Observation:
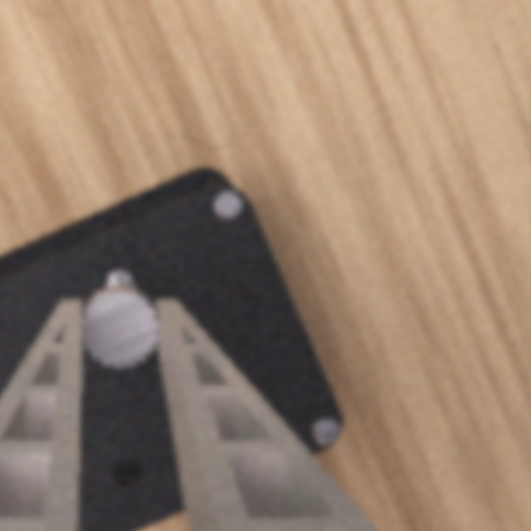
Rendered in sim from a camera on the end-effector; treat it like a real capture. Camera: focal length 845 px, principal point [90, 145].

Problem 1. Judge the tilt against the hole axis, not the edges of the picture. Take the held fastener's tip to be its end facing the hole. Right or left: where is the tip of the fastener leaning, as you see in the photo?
right
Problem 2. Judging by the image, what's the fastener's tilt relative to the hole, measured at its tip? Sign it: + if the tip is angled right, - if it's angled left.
3°
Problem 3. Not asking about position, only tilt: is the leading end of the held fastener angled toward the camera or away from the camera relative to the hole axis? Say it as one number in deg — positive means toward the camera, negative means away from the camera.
-6
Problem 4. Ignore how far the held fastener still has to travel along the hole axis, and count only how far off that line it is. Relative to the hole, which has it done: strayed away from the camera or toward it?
toward
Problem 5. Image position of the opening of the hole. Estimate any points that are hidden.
[127, 472]
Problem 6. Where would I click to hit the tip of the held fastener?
[120, 283]
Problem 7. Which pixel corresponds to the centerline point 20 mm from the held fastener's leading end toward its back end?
[119, 303]
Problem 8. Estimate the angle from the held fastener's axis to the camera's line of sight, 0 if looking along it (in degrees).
12 deg
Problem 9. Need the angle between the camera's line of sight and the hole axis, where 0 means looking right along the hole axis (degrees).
29 deg
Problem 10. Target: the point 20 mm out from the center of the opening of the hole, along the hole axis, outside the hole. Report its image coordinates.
[133, 520]
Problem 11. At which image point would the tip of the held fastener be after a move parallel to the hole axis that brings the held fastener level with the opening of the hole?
[118, 275]
